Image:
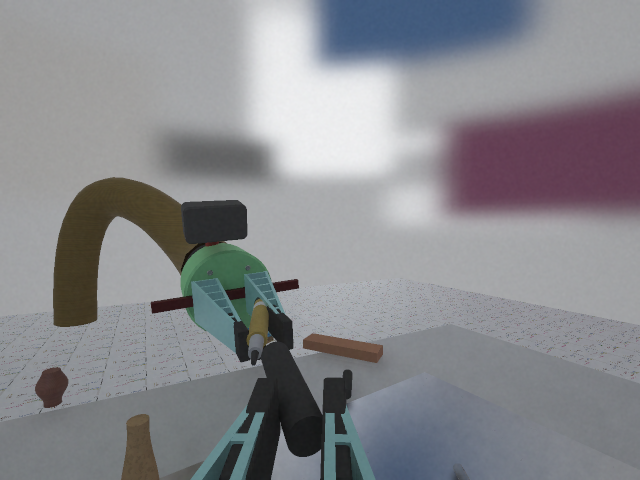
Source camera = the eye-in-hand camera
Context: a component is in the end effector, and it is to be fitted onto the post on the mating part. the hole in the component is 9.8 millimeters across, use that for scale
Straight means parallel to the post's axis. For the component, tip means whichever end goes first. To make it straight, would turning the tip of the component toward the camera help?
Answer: Yes
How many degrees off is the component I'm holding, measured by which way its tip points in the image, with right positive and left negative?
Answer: -11°
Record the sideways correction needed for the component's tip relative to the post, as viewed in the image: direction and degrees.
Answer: Right, 11°
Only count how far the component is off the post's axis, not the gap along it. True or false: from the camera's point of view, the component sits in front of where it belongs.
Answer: True
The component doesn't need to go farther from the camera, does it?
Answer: Yes, it does.
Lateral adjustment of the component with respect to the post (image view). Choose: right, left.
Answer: Left
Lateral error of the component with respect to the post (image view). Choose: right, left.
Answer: Right
